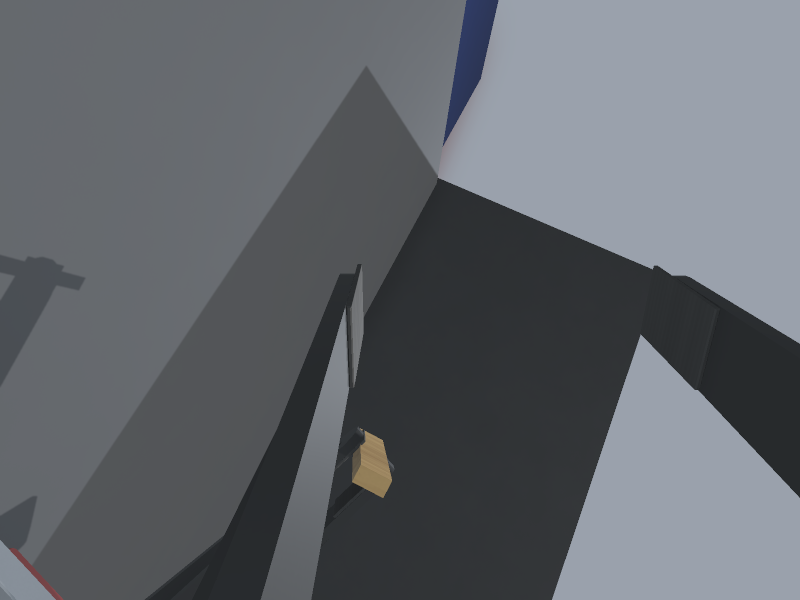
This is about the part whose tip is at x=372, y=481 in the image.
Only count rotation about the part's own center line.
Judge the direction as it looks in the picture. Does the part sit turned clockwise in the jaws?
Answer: no
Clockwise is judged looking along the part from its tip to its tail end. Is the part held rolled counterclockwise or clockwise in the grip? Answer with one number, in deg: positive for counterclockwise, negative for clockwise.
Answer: 20
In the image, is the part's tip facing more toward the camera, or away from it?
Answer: toward
